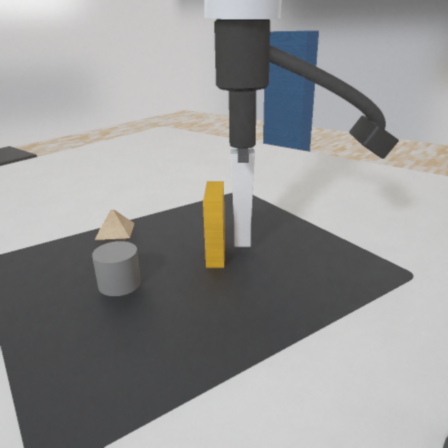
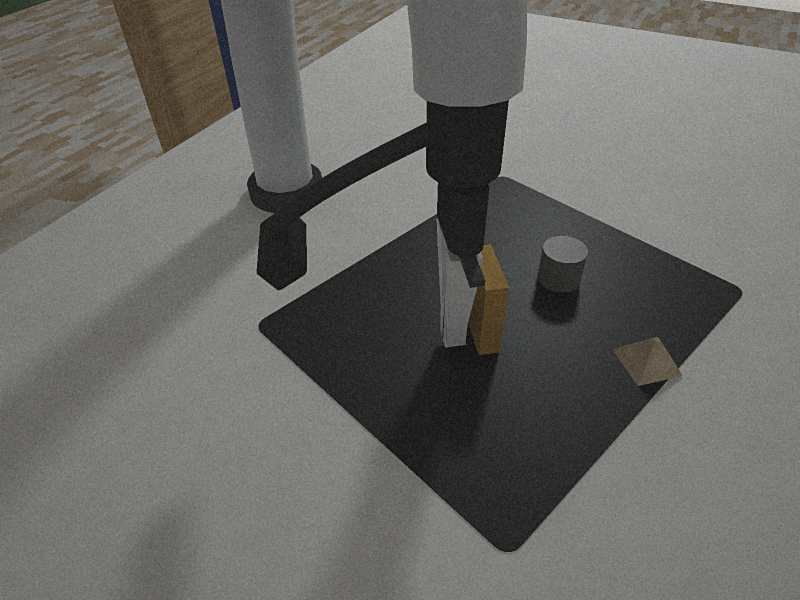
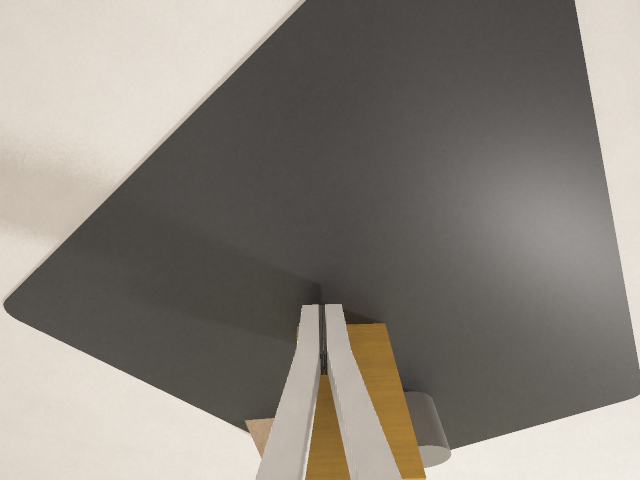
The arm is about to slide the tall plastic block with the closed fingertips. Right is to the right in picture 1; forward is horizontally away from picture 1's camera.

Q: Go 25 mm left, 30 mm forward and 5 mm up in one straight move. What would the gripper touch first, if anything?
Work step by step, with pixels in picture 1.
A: Path of the gripper's tip: (242, 241) to (220, 226)
Height above the table: 10 mm to 15 mm
After 16 mm, a finger hits the tall plastic block at (223, 185).
Answer: The tall plastic block
